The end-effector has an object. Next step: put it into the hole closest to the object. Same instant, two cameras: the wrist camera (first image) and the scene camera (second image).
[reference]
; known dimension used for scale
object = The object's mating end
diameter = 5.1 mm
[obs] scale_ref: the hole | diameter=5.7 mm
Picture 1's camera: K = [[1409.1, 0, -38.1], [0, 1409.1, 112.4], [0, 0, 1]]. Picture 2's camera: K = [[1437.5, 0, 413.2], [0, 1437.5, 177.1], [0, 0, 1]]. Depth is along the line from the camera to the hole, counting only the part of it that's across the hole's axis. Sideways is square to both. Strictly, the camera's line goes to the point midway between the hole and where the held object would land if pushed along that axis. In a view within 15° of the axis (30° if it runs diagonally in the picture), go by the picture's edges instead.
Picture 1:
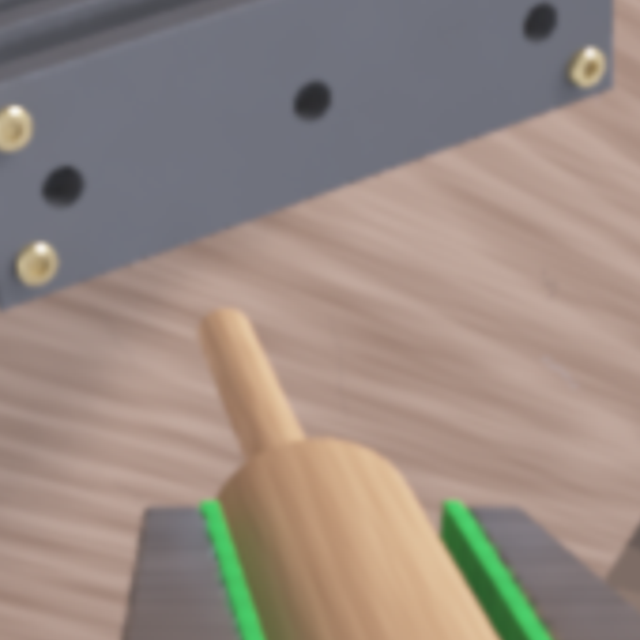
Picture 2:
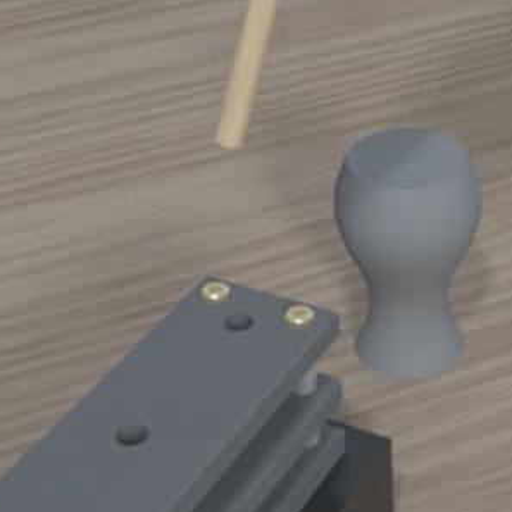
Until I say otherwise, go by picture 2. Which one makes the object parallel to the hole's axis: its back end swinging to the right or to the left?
left

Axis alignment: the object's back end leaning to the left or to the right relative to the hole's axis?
right

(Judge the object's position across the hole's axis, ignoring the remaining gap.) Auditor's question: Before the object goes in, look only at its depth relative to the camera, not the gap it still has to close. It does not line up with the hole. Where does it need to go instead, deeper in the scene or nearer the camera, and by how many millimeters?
Deeper in the scene, 1.0 mm

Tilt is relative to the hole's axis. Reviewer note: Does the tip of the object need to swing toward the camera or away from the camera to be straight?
The tip needs to swing 9° away from the camera.

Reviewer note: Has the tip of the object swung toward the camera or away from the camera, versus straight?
The tip has swung 9° toward the camera.

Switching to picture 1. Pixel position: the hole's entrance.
(63, 187)

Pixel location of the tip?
(222, 329)

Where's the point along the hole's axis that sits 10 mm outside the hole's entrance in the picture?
(97, 220)

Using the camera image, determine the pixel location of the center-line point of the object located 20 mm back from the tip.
(265, 428)

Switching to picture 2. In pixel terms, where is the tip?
(227, 146)

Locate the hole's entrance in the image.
(238, 322)

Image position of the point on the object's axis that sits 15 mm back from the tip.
(247, 66)

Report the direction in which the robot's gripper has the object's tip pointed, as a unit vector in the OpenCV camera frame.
[-0.27, 0.91, 0.32]

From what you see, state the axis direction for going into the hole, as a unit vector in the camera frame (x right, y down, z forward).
[0.01, 0.85, 0.52]

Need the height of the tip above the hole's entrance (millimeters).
39.0

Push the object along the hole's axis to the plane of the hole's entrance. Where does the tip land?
(243, 324)

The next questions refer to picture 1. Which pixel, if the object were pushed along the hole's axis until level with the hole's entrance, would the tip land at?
(63, 177)

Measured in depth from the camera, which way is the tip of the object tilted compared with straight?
Away from the camera

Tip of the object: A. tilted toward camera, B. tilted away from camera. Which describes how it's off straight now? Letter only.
B

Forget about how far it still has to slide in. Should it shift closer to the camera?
No

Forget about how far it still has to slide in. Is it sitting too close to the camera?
Yes
